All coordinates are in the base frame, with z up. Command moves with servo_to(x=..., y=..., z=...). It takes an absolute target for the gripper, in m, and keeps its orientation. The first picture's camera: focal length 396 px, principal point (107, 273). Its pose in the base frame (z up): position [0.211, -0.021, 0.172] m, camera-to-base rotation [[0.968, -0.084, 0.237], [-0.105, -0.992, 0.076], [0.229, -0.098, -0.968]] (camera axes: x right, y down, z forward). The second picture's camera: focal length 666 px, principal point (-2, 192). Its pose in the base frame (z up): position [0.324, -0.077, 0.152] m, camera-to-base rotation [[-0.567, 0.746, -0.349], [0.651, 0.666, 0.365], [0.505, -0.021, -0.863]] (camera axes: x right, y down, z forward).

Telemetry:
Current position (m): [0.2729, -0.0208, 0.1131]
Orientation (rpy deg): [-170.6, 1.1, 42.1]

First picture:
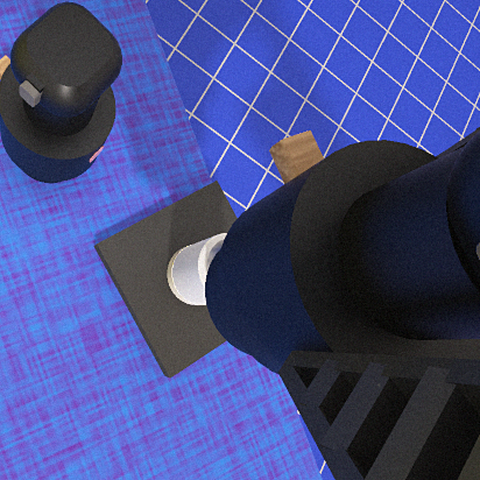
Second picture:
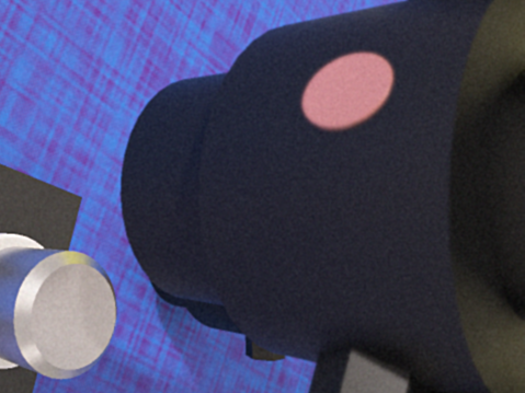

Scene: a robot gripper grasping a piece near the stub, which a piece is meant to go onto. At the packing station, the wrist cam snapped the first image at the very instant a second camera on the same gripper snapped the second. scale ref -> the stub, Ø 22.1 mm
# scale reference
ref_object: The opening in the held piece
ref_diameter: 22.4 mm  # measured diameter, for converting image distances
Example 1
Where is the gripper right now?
[0.2729, -0.0208, 0.1131]
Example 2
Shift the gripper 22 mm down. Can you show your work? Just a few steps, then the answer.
Now at [0.2729, -0.0208, 0.1131]
Move by [0.0000, 0.0000, -0.0220]
x: 0.2729 + 0.0000 = 0.2729
y: -0.0208 + 0.0000 = -0.0208
z: 0.1131 - 0.0220 = 0.0911
=> servo_to(x=0.2729, y=-0.0208, z=0.0911)
